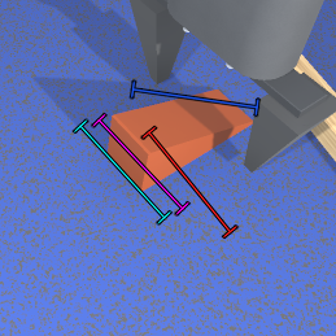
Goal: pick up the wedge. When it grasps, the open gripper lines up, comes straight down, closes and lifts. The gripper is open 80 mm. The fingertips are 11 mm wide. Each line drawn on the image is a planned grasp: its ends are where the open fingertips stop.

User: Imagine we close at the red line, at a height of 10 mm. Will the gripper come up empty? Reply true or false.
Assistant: true
